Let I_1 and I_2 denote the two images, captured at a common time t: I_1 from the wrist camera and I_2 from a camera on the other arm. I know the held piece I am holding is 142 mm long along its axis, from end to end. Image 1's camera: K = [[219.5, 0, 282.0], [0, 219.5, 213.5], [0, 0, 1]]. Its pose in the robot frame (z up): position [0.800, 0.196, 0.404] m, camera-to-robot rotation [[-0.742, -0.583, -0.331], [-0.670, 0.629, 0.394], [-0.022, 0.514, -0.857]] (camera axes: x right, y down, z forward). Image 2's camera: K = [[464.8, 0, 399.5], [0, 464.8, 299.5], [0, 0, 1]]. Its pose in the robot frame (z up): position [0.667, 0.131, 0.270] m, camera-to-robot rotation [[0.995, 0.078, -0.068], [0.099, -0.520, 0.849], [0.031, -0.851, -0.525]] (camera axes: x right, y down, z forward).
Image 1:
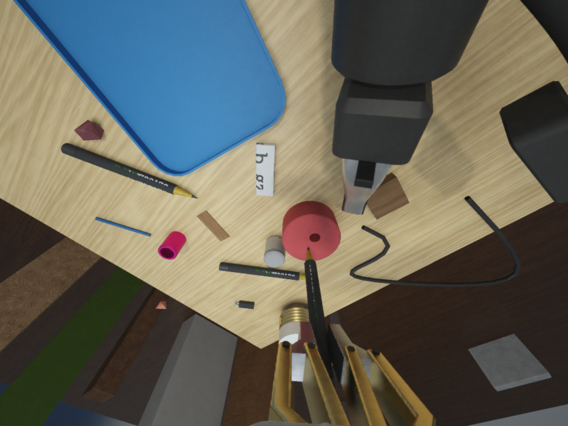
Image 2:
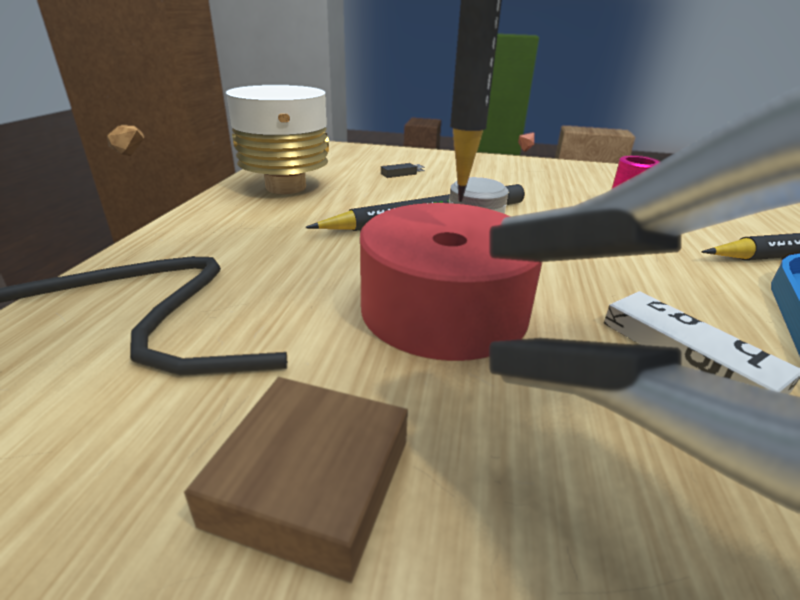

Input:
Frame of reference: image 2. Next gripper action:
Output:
Shift the held piece 0.002 m left and 0.009 m closer to the camera. Then push it straight in.
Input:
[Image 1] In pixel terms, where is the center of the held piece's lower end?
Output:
(308, 247)
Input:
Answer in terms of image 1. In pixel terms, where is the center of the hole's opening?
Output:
(314, 237)
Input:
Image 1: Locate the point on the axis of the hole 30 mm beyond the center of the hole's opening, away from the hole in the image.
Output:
(317, 255)
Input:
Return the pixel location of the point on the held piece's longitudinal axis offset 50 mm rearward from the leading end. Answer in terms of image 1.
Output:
(312, 282)
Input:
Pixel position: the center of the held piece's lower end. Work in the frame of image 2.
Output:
(460, 201)
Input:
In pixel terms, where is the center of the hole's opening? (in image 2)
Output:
(449, 239)
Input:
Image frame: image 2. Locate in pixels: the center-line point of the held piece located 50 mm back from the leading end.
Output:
(476, 47)
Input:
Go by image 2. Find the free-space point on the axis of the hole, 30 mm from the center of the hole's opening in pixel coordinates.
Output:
(457, 155)
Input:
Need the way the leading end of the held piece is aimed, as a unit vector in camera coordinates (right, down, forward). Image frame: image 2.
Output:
[-0.03, 0.85, 0.52]
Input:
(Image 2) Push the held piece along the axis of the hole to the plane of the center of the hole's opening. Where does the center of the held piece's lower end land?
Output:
(457, 229)
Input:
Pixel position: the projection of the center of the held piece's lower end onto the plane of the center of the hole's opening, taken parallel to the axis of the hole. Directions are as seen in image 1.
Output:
(307, 241)
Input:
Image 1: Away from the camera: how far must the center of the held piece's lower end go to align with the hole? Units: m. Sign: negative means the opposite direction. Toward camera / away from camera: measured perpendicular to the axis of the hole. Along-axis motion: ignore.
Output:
-0.003
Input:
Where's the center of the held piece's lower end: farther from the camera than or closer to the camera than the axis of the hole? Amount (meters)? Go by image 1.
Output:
Farther, 0.003 m
